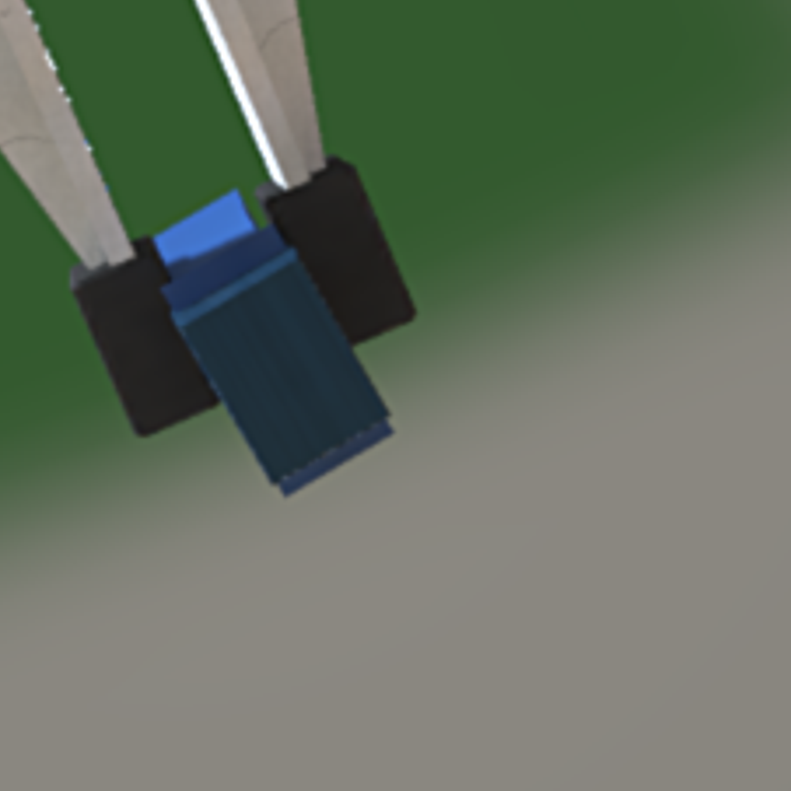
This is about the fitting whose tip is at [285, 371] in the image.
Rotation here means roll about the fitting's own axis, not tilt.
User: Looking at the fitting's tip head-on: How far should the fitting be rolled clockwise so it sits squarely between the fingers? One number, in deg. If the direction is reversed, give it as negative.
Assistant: 7
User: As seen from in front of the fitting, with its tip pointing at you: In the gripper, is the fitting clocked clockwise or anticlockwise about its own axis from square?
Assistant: Anticlockwise
